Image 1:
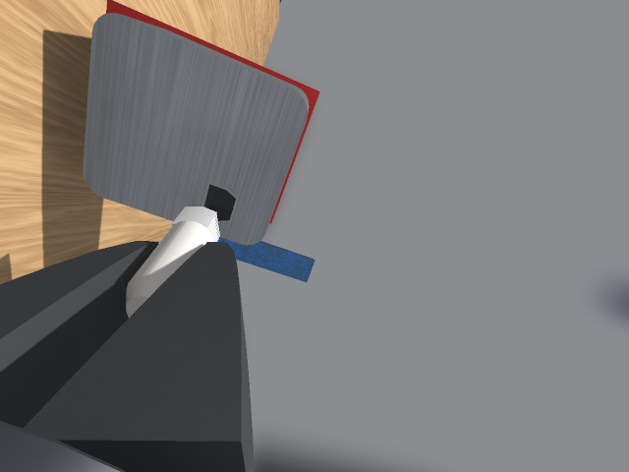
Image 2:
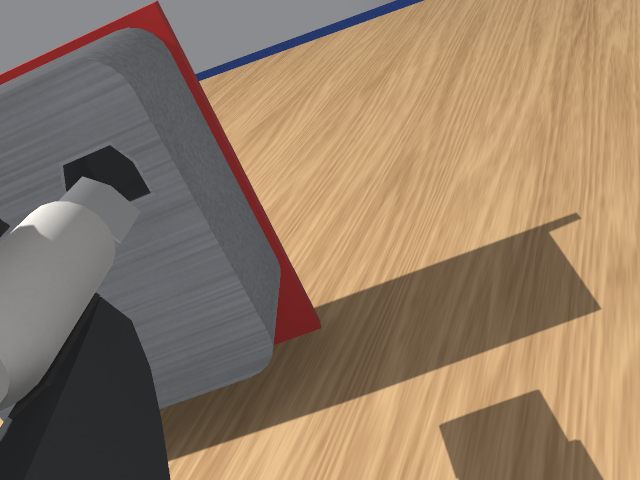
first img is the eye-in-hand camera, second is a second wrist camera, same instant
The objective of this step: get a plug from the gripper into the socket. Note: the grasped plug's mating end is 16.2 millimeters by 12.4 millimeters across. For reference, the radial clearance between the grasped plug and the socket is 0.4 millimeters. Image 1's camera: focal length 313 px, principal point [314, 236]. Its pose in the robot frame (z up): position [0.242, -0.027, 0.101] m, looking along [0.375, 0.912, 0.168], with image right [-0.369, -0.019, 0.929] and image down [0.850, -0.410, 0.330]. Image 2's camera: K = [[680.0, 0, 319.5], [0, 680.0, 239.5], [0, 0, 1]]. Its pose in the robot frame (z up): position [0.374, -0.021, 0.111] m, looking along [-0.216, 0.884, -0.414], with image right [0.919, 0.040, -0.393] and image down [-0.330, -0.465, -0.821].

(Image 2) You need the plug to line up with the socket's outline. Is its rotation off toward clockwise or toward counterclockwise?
It's off toward counterclockwise.
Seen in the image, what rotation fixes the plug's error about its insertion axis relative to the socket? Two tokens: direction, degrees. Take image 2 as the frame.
clockwise 20.7
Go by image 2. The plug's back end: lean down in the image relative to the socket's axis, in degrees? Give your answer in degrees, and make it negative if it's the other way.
-3.1
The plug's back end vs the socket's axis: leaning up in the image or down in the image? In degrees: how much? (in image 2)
up, 3.1°
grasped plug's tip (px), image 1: [203, 223]
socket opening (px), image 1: [219, 205]
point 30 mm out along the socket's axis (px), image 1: [198, 232]
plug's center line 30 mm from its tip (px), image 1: [179, 263]
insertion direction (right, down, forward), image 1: [0.00, -0.45, 0.89]
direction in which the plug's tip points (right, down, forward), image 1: [-0.03, -0.49, 0.87]
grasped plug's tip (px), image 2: [90, 216]
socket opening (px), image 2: [102, 181]
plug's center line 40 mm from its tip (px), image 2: [6, 320]
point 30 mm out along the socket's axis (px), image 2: [55, 243]
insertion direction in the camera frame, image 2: [0.00, -0.45, 0.89]
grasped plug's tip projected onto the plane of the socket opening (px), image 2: [114, 182]
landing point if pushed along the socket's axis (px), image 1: [215, 208]
